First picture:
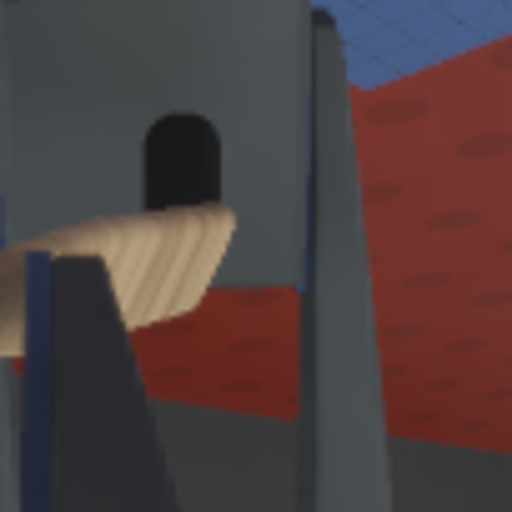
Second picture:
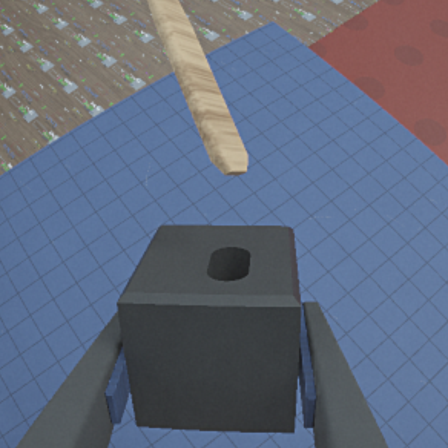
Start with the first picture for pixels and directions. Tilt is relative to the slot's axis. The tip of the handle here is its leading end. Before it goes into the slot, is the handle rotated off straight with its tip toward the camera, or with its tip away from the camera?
It's rotated with its tip away from the camera.
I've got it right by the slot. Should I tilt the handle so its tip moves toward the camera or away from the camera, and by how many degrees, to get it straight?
Tip toward the camera, 29°
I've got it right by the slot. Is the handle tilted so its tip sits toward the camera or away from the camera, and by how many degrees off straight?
Tip away from the camera, 29°
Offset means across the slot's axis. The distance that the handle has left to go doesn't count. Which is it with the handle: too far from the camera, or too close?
Too close to the camera, 1 mm.
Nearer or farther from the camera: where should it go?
farther
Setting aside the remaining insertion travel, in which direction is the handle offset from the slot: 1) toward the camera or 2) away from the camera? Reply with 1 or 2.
1
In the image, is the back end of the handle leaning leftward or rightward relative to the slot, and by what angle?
Leftward, 20°
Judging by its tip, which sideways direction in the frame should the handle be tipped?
Left
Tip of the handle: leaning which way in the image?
Right
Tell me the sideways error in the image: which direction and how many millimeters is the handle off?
Right, 2 mm
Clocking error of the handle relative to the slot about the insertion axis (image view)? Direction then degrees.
CW 22 deg
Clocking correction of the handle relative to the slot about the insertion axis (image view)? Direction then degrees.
CCW 22 deg
